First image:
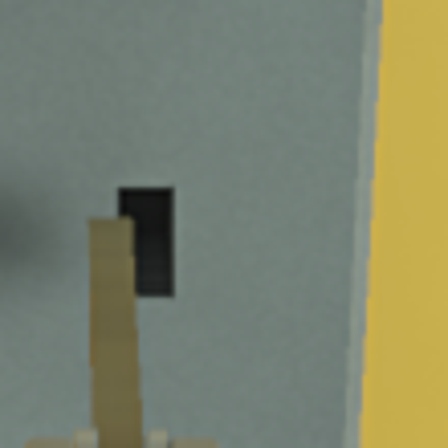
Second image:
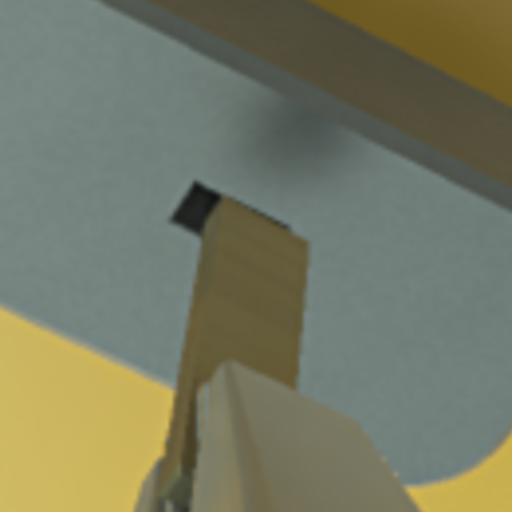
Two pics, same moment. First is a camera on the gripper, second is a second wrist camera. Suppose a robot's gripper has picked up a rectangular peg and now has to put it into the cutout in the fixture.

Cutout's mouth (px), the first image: x=145, y=243
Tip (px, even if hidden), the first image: x=109, y=261
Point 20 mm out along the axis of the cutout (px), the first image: x=151, y=358
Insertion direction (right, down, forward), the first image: [-0.02, -0.52, 0.85]
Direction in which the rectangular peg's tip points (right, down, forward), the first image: [-0.03, -0.61, 0.79]
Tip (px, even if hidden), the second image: x=257, y=230
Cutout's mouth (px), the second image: x=230, y=224
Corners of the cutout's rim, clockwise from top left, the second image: x=195, y=180, x=291, y=228, x=265, y=267, x=169, y=220
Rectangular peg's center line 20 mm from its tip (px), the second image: x=242, y=343
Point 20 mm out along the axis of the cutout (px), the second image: x=237, y=343
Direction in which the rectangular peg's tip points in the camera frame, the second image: [0.11, -0.47, 0.88]
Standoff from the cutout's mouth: 5.0 mm
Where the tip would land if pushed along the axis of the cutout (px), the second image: x=255, y=203
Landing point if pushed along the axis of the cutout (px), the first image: x=108, y=234

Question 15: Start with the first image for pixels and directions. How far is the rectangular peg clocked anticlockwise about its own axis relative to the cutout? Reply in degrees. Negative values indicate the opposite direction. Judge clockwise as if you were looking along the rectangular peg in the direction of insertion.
0

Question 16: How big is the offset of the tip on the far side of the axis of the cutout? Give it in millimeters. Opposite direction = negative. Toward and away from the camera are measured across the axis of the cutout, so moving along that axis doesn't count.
-0.9

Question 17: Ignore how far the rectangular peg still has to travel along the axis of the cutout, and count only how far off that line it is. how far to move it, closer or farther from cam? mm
farther, 0.9 mm

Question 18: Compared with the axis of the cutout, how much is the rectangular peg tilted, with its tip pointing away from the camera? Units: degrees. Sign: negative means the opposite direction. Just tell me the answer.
-6

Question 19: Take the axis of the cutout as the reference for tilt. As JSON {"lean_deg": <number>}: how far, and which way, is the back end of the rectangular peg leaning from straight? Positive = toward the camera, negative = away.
{"lean_deg": -6}

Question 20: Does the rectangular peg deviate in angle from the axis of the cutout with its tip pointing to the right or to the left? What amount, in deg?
0°

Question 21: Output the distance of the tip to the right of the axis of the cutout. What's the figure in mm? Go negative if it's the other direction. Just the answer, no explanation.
-2.9
